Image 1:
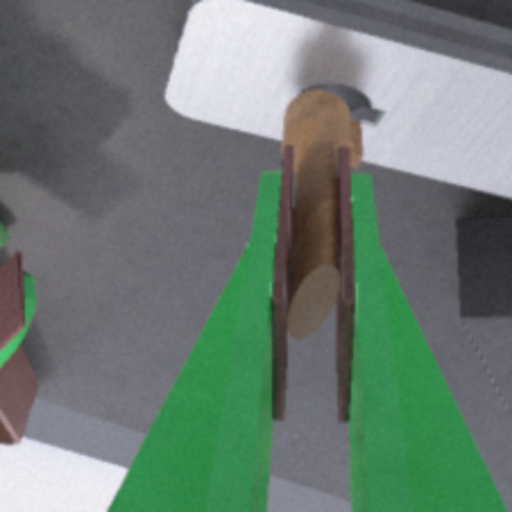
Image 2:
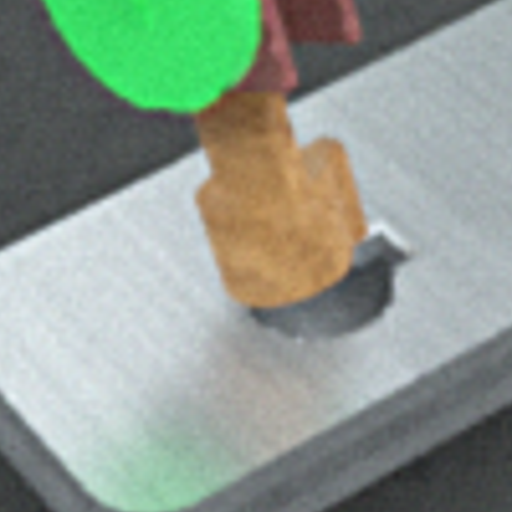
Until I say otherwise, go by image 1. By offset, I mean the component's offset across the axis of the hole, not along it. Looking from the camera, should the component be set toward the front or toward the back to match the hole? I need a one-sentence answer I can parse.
It should be set toward the back.

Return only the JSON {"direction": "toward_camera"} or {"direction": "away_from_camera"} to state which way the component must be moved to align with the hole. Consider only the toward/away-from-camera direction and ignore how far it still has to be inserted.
{"direction": "away_from_camera"}

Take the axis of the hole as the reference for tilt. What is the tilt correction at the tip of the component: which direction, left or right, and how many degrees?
Right, 3°

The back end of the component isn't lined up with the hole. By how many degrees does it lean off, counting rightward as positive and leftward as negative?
+3°

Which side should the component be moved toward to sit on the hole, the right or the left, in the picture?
right

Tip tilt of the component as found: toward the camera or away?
As found, the tip is tilted 21° away from the camera.

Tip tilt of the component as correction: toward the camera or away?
As correction, the tip should be tilted 21° toward the camera.

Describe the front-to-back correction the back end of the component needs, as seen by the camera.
Leaning away from the camera
